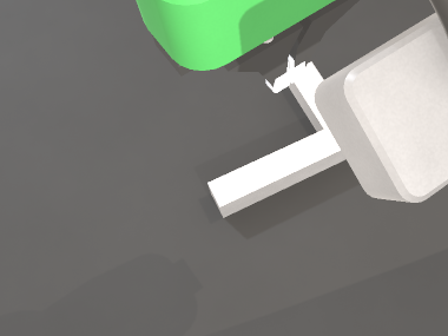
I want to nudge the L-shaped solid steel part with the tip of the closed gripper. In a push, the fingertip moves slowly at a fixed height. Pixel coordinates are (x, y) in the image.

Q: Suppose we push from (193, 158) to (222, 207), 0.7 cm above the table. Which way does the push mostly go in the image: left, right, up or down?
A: down

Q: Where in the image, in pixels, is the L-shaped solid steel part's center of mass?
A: (298, 143)

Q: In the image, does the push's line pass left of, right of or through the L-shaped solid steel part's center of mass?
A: Left of it

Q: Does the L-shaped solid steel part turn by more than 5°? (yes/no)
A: yes
